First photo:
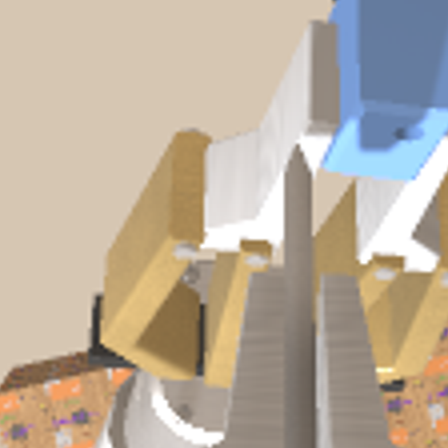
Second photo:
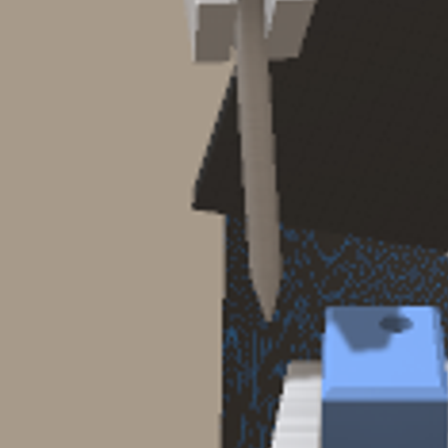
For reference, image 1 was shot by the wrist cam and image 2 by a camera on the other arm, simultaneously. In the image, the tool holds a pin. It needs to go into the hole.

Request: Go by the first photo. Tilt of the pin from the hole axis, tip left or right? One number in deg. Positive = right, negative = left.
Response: -2
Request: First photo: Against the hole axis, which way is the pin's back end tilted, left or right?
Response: right
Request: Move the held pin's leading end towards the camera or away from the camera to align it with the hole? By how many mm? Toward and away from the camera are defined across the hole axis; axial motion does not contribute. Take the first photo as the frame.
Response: 1.5 mm away
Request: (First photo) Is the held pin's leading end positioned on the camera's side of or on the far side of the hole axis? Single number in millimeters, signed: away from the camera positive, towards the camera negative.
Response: -1.5
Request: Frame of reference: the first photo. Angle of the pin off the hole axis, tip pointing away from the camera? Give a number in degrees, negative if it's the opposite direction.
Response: 17
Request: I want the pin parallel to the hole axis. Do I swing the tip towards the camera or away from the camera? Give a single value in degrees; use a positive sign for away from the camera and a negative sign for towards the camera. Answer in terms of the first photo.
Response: -17
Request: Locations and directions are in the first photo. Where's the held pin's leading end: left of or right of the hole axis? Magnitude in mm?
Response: 19.2 mm left
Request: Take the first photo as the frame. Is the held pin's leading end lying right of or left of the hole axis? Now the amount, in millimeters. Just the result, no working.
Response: 19.2 mm left
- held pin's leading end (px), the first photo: [297, 144]
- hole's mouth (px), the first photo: [409, 133]
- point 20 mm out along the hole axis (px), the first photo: [413, 239]
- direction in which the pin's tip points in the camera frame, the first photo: [0.00, -0.71, 0.70]
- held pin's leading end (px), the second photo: [269, 320]
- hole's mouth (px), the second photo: [396, 323]
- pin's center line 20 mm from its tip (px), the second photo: [260, 185]
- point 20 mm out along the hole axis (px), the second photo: [399, 203]
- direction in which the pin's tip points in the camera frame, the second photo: [0.05, 0.97, 0.22]
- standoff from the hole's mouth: 2.8 mm
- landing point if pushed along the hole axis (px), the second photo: [269, 336]
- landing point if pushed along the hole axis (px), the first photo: [297, 130]
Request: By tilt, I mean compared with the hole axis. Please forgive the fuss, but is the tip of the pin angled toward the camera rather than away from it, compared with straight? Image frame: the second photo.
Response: Yes
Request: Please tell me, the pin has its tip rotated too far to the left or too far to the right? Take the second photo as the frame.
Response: Too far to the right.
